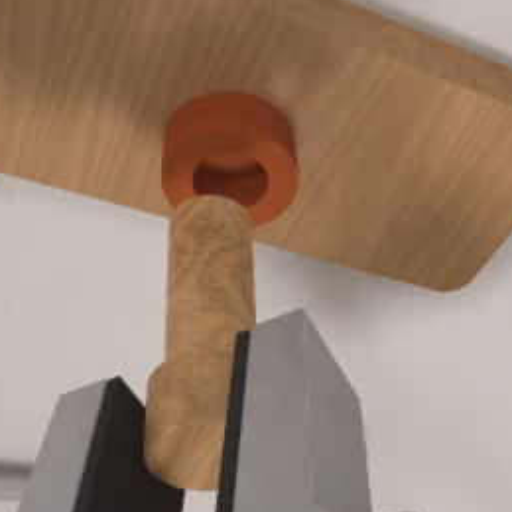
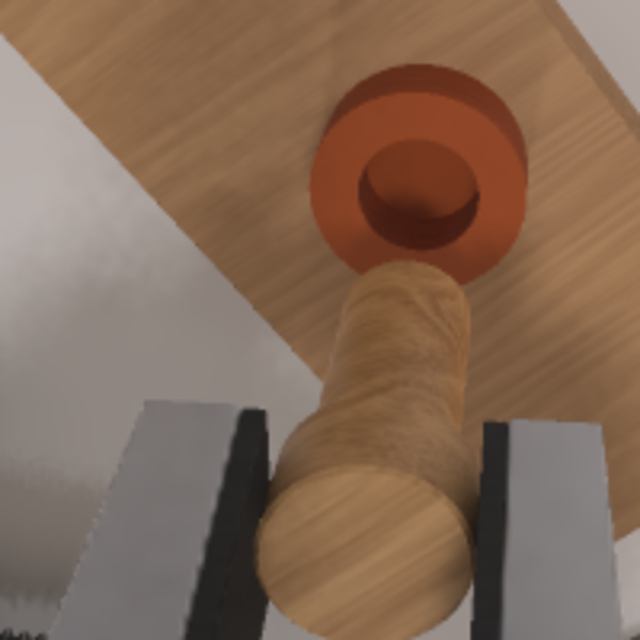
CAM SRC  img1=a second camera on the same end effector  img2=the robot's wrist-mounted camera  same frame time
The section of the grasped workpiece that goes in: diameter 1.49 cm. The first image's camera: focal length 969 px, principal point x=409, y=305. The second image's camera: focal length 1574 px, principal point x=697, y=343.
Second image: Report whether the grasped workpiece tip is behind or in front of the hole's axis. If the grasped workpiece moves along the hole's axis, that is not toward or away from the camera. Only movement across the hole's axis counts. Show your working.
The second image: tip at x=407, y=317, hole at x=418, y=195
The first image: tip at x=210, y=225, hole at x=230, y=182
Let g be the gap along the axis, d the offset away from the second image's camera, and s the offset to the right in the second image
s ≈ 1.2 mm
In the second image it looks 14.4 mm out along the axis: 0.38 g + 0.93 d - 0.01 s = 14.4
In the first image it looks 7.8 mm out along the axis: 0.67 g - 0.7 d + 0.26 s = 7.8
Solving: g = 19.2 mm, d = 7.7 mm
Final answer: behind
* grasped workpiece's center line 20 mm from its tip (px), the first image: x=211, y=308
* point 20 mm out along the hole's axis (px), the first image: x=232, y=253
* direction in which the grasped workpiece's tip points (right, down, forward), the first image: [-0.14, -0.75, 0.64]
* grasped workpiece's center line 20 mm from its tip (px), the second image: x=392, y=400
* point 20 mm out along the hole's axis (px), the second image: x=406, y=260
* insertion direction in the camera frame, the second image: [-0.09, -0.46, 0.89]
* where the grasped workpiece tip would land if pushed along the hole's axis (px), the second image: x=418, y=251
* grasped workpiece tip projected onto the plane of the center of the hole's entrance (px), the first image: x=210, y=156
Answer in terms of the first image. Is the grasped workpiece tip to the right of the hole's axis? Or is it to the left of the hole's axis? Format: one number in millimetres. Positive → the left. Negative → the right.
3.9
